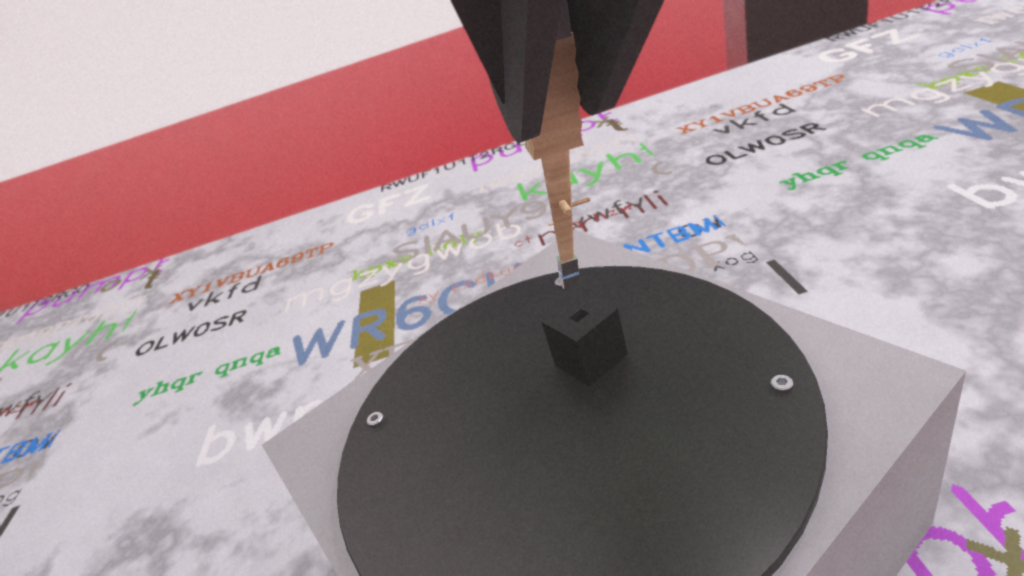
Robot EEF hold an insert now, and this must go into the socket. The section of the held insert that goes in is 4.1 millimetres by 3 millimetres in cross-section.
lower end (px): [570, 283]
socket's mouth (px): [578, 315]
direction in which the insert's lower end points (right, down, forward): [0.15, 0.71, 0.69]
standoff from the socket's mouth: 11.0 mm
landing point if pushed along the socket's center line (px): [579, 318]
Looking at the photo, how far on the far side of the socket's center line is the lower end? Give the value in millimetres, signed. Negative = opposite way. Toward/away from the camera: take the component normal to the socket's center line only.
-1.2
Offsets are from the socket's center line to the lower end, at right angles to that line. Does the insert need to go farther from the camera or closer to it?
Farther from the camera, by 1.2 mm.
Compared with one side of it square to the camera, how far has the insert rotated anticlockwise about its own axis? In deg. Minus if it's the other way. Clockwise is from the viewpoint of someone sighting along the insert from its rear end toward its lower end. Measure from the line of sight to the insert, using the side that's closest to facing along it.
+17
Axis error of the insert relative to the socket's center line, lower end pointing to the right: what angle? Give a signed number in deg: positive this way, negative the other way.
-6
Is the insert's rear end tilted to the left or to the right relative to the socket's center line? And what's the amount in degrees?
6° right
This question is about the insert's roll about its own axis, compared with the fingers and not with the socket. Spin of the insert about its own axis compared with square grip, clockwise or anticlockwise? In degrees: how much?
0°
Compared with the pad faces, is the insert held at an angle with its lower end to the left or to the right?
left
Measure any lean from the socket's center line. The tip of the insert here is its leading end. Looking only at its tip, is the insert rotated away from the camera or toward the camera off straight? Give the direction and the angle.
Away from the camera, 9°
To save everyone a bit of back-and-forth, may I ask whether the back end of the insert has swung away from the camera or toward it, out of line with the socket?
Toward
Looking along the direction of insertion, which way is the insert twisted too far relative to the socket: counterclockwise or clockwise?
clockwise
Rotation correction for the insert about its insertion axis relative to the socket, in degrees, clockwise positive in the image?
-23
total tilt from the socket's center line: 11°
